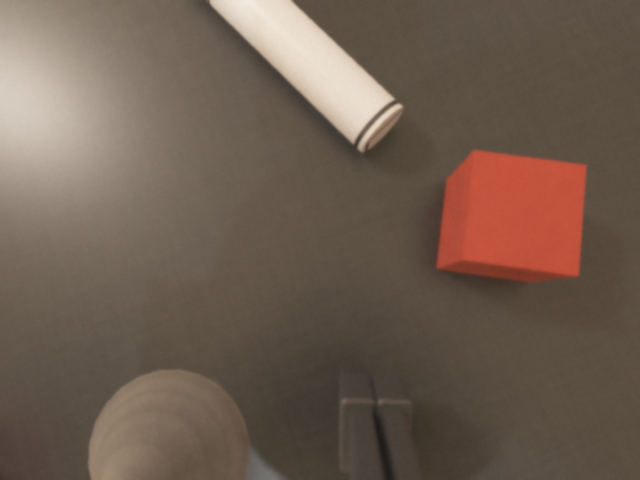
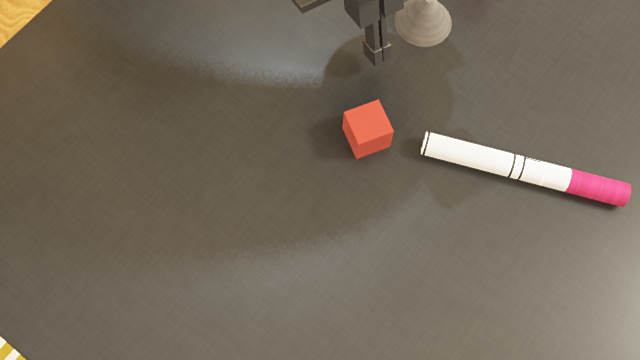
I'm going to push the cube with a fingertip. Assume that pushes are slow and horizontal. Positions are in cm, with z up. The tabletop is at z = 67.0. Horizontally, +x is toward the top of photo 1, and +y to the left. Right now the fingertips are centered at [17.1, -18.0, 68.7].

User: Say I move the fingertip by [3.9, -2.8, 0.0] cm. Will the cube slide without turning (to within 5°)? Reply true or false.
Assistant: false

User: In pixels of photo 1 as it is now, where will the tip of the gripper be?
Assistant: [482, 240]

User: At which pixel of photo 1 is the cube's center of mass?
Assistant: [504, 222]

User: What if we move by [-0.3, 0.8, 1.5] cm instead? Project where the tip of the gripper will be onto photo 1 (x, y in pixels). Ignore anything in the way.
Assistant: [336, 435]

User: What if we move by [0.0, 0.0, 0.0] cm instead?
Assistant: [369, 406]
